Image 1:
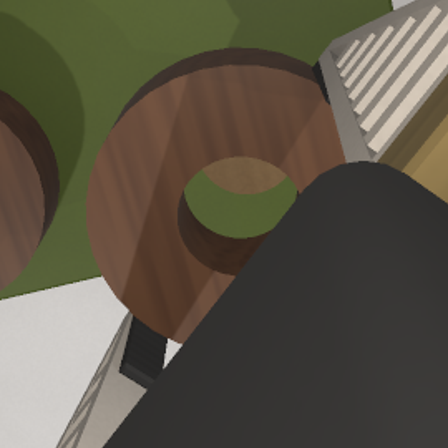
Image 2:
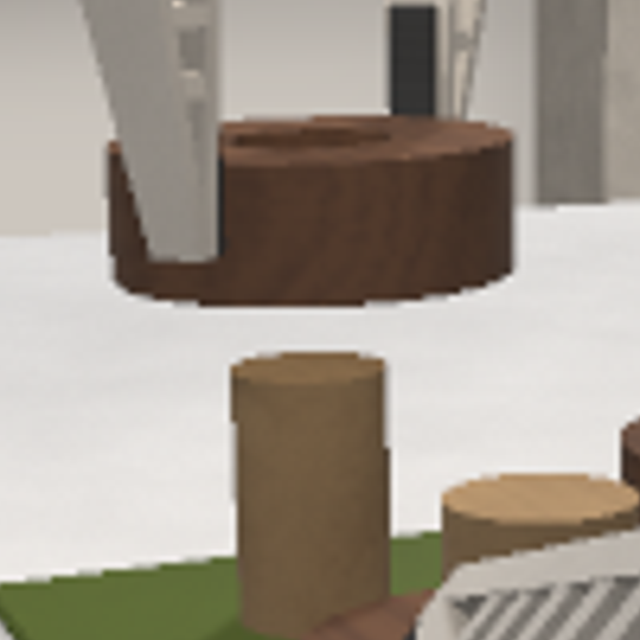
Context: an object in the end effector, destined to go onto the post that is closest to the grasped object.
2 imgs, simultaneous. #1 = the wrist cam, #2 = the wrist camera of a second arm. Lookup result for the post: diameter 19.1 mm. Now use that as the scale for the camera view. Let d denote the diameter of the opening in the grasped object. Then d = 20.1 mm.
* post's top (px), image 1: (247, 146)
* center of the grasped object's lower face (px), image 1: (240, 185)
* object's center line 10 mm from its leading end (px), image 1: (240, 204)
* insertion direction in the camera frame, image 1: [0.00, -0.28, 0.96]
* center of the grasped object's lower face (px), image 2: (313, 272)
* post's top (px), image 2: (308, 366)
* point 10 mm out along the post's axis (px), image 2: (305, 284)
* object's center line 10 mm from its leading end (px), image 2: (310, 189)
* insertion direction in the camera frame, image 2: [0.03, 0.94, 0.33]
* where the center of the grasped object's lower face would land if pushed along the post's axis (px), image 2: (315, 359)
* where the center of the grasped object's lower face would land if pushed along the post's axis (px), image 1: (240, 166)
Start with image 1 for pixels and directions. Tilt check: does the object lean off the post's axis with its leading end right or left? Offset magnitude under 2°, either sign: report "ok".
ok
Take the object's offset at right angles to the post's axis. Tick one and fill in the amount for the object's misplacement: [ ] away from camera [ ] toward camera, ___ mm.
Away from camera, 3.9 mm
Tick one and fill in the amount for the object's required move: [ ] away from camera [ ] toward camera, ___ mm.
Toward camera, 3.9 mm
